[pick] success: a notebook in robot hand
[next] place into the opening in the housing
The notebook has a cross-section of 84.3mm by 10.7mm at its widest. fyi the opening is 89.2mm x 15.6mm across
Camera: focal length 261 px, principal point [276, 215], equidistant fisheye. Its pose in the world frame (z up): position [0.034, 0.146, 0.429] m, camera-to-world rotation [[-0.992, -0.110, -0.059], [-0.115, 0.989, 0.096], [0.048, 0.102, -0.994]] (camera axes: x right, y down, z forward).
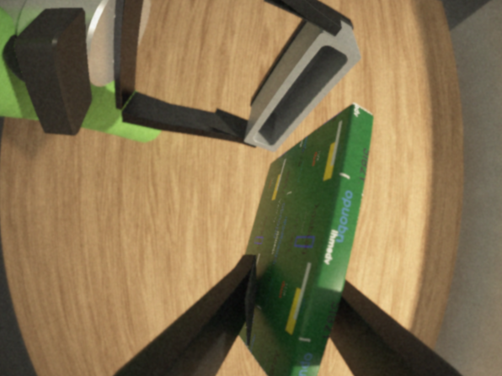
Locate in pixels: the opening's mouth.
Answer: [293, 103]
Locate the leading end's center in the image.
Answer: [309, 143]
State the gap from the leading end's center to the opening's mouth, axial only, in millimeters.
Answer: 37 mm
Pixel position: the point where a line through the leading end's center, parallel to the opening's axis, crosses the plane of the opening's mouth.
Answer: [309, 95]
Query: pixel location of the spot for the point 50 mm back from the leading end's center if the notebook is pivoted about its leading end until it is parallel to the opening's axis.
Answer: [307, 242]
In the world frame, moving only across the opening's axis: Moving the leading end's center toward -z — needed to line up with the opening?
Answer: yes
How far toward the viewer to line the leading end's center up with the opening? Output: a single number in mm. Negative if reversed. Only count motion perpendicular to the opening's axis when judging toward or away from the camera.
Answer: -7
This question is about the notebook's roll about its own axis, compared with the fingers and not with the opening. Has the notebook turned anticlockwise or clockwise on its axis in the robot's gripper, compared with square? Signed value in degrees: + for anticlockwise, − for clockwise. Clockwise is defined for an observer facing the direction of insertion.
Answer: -21
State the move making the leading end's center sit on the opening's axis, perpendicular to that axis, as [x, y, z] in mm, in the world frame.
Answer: [8.3, 4.4, -7.6]
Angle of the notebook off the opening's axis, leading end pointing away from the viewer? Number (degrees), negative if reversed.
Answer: -13
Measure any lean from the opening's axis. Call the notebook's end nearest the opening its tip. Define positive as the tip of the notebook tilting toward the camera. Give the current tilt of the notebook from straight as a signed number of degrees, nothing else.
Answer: 13
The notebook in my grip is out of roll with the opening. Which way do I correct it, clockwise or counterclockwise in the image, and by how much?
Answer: Clockwise, by 3°.
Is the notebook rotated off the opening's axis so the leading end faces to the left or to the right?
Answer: right
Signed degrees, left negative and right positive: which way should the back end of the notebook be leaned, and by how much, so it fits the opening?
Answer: +11°
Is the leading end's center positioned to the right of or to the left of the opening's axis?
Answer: right
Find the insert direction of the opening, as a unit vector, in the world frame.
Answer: [0.00, -0.87, -0.49]
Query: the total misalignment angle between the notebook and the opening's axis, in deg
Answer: 17°
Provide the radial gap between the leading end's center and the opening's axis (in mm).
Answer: 12 mm
